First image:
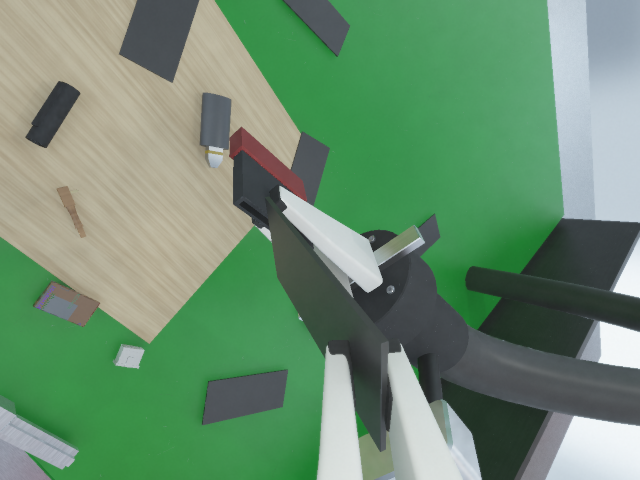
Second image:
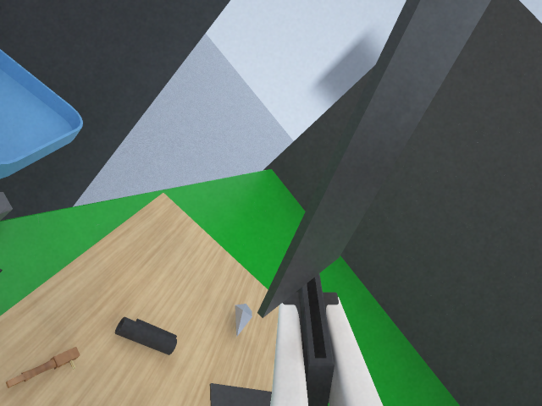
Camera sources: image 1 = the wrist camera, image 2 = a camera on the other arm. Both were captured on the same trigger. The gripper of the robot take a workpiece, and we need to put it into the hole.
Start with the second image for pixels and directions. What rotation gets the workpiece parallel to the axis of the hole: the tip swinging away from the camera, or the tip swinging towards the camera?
Away
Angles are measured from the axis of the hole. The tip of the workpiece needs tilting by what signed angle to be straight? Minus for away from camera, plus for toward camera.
-3.5°
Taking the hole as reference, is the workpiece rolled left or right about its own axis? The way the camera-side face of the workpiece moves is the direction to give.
Left
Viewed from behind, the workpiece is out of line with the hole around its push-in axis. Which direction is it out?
Clockwise
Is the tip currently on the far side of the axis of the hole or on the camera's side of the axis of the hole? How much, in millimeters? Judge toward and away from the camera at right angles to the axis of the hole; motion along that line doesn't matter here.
Camera's side, 0.6 mm
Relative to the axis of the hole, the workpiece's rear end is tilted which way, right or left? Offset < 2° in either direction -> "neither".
Right
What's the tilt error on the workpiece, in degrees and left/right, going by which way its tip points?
19.1° left
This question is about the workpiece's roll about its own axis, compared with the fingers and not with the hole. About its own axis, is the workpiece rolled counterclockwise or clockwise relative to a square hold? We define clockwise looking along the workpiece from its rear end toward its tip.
Counterclockwise
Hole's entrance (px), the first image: [276, 228]
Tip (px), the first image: [273, 239]
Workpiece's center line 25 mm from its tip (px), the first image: [290, 265]
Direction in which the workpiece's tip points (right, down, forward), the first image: [-0.41, -0.43, 0.80]
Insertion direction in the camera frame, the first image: [-0.17, -0.66, 0.73]
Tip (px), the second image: [304, 281]
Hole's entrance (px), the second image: [312, 292]
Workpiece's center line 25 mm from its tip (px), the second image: [338, 218]
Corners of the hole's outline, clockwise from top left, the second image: [302, 247], [310, 247], [326, 358], [315, 358]
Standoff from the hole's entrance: 5.1 mm
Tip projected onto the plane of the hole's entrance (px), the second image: [303, 292]
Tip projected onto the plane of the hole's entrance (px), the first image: [272, 232]
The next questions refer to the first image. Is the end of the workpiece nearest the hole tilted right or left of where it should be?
left
